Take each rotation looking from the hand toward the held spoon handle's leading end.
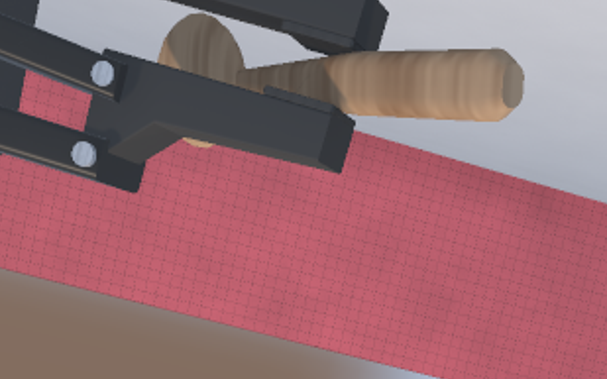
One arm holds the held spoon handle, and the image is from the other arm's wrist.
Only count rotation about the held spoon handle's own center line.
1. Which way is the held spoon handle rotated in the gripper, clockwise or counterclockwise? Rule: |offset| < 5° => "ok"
Clockwise
